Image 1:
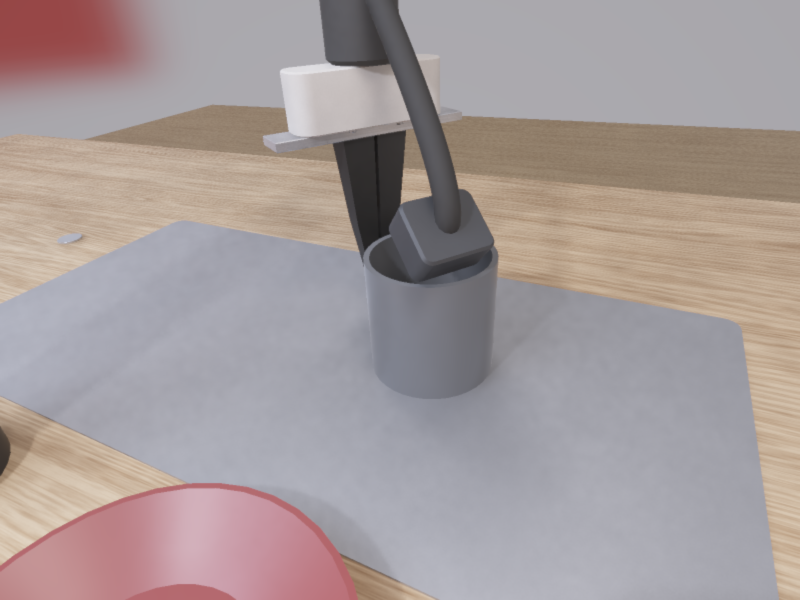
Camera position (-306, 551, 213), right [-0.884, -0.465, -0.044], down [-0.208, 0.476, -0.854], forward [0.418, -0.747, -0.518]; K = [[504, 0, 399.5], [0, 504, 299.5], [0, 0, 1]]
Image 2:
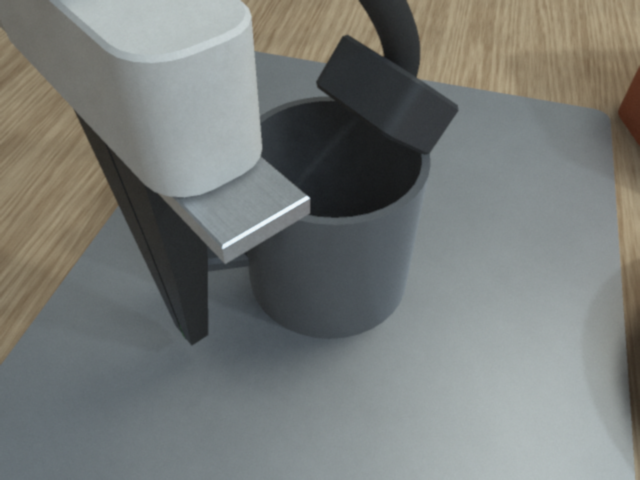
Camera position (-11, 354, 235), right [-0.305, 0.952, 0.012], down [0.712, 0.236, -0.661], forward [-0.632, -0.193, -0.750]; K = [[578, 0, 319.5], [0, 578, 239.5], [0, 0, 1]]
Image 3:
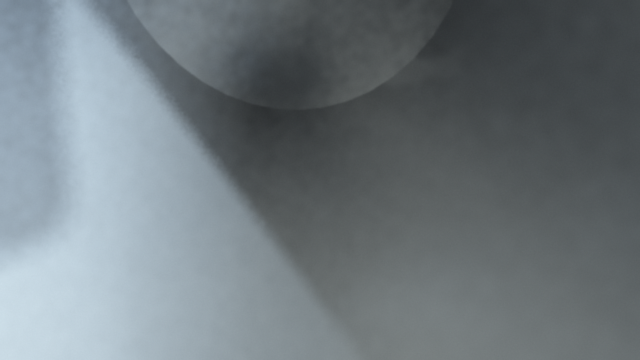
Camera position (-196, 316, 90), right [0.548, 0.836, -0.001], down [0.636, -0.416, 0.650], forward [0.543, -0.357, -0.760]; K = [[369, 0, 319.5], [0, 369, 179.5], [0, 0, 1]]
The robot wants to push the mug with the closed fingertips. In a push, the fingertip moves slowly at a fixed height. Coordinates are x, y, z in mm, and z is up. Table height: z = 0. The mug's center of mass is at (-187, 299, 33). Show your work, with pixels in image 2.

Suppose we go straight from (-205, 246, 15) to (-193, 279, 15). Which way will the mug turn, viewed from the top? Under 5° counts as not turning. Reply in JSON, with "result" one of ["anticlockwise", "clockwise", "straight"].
Center of mass: (317, 229)
Path: (233, 205) to (283, 236)
Looking along the push, its line passes 2 mm right of the center of mass.
That leaves almost no lever to turn it.
Answer: {"result": "straight"}
